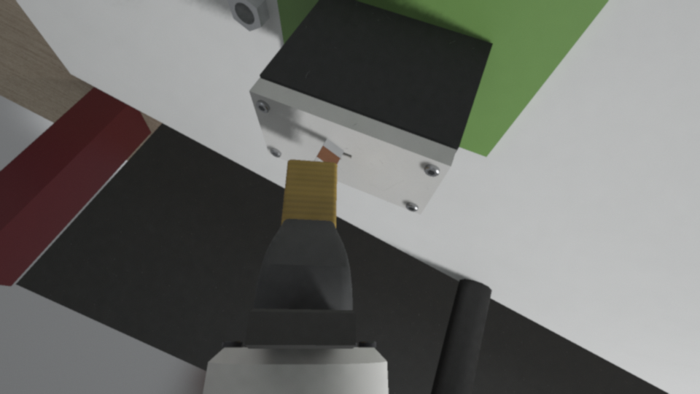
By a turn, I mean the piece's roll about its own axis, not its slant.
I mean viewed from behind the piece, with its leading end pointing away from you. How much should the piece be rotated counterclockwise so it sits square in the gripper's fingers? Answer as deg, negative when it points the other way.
24
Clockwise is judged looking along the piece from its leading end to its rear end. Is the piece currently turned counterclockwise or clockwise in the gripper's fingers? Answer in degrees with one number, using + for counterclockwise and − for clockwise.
24
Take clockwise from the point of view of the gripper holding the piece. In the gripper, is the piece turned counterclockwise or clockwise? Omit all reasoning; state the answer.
clockwise
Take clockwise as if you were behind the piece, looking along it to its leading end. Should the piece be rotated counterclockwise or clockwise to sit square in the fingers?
counterclockwise
